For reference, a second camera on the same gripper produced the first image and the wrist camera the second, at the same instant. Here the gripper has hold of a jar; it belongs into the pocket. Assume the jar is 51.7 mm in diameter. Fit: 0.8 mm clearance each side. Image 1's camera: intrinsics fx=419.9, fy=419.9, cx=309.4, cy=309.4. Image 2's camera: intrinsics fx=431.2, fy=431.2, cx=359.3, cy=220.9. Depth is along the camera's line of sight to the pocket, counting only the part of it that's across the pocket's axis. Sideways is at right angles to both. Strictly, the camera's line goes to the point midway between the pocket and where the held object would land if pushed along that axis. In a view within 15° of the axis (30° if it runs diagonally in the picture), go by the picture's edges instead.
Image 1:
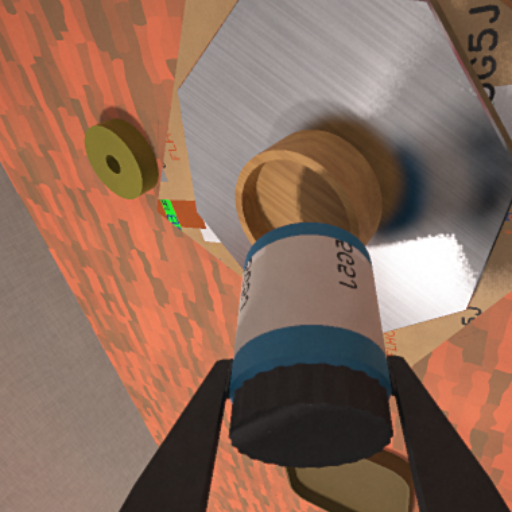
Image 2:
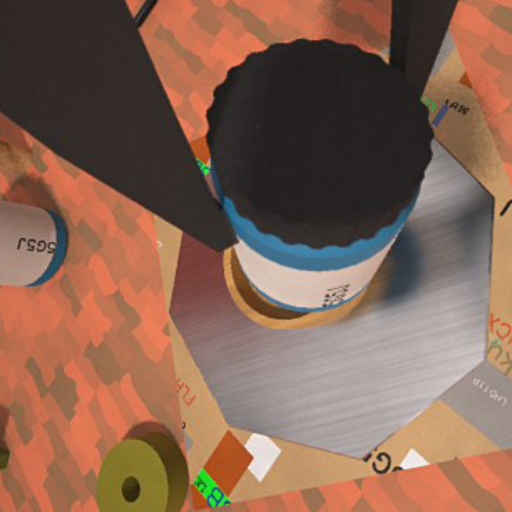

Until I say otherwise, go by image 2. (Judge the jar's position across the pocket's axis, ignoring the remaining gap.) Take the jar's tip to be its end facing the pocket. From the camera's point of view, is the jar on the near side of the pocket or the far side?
The near side.

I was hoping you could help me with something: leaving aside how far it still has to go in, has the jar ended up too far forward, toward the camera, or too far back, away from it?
forward

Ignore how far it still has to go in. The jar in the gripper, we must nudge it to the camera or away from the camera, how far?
Away from the camera, 17 mm.

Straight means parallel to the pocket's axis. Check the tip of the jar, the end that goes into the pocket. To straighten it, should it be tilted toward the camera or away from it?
Toward the camera

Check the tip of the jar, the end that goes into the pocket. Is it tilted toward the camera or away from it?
Away from it

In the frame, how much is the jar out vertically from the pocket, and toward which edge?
6 mm, toward the top edge

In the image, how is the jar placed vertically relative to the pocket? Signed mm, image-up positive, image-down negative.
+6 mm

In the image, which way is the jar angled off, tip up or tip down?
Tip down

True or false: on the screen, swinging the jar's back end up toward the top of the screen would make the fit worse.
True
